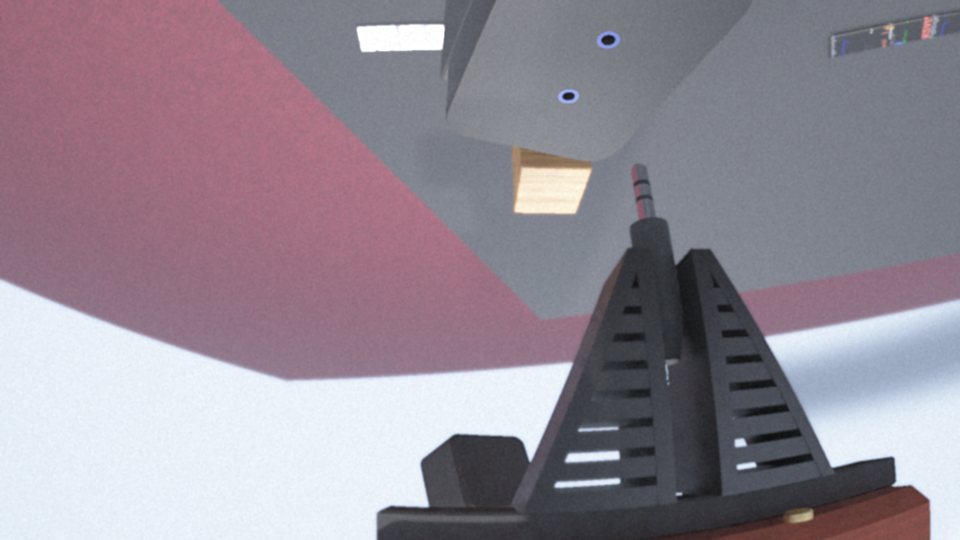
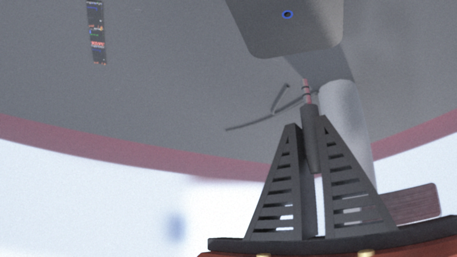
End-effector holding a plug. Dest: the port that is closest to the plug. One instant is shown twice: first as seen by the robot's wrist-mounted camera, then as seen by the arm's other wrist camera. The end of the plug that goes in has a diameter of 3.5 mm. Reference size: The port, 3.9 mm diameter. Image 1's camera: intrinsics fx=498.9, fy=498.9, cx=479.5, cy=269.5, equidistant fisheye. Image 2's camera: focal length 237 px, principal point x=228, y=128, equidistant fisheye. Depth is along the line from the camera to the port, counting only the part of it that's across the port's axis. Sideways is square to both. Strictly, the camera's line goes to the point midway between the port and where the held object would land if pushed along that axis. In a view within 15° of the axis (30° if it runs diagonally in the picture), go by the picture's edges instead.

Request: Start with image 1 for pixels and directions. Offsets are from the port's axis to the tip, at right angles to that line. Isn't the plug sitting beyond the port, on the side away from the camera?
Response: No
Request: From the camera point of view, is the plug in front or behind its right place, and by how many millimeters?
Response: In front, 2 mm
